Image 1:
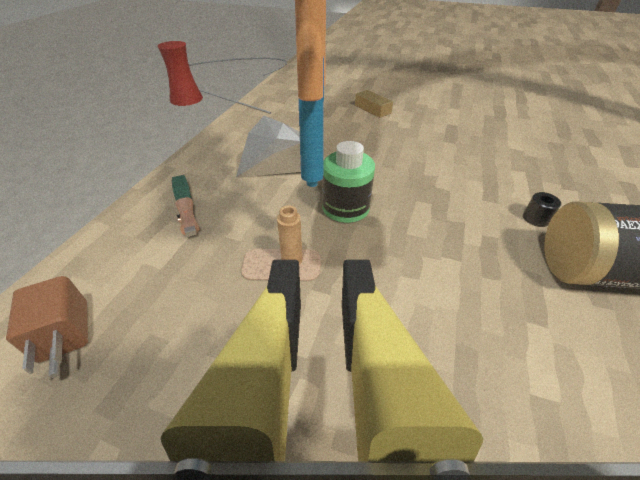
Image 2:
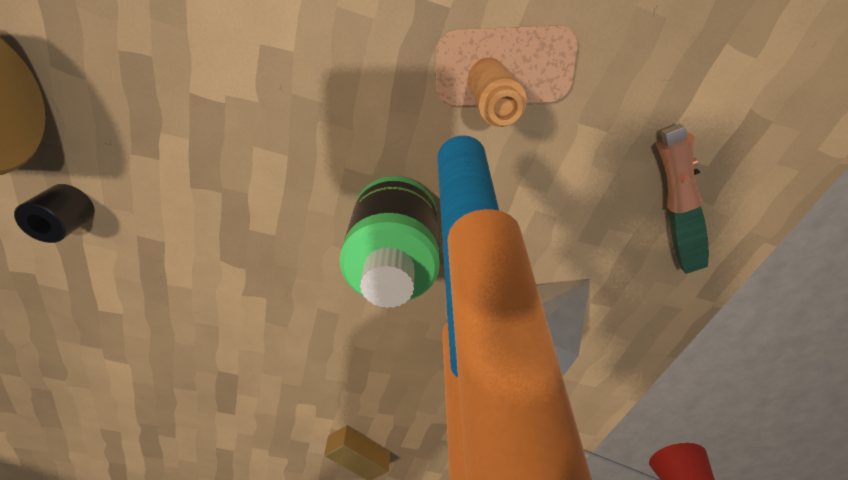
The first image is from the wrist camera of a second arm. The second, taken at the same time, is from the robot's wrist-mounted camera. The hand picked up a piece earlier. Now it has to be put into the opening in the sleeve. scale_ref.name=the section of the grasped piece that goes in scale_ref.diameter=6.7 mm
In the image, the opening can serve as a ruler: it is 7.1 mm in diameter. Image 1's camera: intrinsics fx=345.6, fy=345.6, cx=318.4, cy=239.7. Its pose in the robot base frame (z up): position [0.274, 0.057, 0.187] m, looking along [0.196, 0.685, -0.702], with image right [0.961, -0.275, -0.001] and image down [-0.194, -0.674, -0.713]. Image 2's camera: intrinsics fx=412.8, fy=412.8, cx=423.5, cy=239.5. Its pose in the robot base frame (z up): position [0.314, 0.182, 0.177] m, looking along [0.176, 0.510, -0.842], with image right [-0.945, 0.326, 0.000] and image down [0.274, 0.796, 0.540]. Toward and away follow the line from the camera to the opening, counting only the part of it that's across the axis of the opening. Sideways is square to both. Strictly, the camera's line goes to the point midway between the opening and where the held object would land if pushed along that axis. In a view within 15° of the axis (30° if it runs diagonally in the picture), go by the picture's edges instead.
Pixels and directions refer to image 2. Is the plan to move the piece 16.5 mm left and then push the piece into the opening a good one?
No. That move goes the wrong way. Swing the piece's back end 3 degrees right and 8 degrees toward the camera, pivoting on its leading end. Shift the piece 16.5 mm right. Then slide it straight in.
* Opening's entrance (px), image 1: (288,210)
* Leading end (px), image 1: (312,184)
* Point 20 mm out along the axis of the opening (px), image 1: (285,184)
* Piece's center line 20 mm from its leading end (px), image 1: (311,153)
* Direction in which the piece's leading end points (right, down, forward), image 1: [0.00, 0.81, 0.58]
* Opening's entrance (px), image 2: (505,108)
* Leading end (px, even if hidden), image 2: (460,148)
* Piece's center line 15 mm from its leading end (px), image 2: (464,177)
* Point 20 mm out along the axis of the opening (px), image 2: (518,129)
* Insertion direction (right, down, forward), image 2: [0.00, -0.54, 0.84]
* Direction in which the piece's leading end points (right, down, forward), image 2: [-0.01, -0.66, 0.75]
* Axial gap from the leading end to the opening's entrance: 15.3 mm
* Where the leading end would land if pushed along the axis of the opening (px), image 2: (456,131)
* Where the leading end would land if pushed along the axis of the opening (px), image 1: (312,204)
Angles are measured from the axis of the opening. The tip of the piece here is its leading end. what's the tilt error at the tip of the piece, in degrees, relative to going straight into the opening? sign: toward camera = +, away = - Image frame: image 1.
+9°
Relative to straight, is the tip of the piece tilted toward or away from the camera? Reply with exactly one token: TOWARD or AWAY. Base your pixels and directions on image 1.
TOWARD
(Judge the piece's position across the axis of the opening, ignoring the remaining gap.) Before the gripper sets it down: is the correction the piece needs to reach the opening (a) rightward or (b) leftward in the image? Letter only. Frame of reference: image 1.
b
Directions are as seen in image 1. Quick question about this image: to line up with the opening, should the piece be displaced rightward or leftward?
It should be displaced leftward.
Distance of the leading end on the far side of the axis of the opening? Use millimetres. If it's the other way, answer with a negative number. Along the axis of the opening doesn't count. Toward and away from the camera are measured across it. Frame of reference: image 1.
5.3
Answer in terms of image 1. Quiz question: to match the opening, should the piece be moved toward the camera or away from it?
Toward it
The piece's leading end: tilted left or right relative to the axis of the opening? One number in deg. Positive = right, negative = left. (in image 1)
-1
